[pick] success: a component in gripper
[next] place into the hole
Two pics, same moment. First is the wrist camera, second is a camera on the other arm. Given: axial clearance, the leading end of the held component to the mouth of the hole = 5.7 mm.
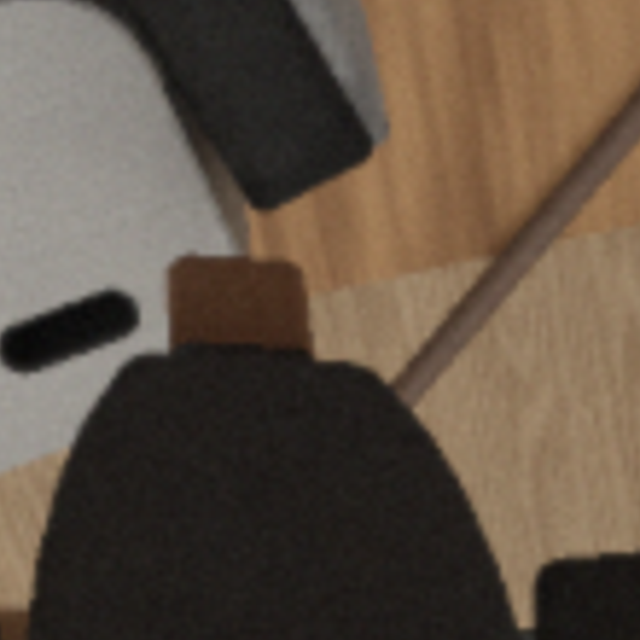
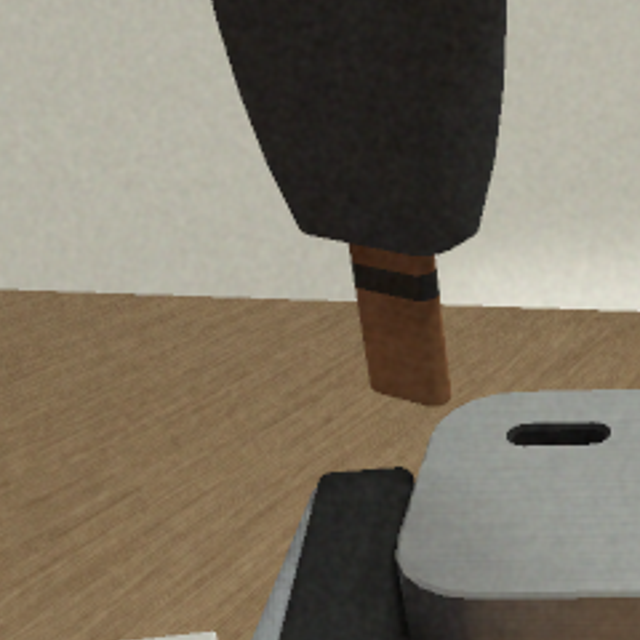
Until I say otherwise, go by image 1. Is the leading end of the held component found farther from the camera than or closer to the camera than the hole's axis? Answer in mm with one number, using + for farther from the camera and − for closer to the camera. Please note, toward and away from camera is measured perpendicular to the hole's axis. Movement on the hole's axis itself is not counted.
-6
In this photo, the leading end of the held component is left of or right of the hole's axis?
Right
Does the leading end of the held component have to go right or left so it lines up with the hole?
Left
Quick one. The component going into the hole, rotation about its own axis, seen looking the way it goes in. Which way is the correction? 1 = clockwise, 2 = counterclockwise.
2
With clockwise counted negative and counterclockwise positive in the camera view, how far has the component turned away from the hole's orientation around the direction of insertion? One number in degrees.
-27.5°
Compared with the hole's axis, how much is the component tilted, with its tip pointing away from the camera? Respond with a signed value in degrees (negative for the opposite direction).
-1.9
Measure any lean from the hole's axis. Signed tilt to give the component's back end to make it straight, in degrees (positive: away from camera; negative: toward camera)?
-1.9°
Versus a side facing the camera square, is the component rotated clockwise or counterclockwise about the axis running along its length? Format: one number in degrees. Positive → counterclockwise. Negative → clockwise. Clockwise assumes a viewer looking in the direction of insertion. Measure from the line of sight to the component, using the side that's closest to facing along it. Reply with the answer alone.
-9.4
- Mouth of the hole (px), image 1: (68, 331)
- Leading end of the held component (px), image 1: (235, 274)
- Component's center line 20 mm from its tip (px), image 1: (254, 483)
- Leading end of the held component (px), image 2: (410, 393)
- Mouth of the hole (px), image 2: (558, 433)
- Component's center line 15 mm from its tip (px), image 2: (386, 216)
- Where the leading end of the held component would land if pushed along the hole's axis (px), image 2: (420, 453)
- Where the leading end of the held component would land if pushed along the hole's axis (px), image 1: (231, 226)
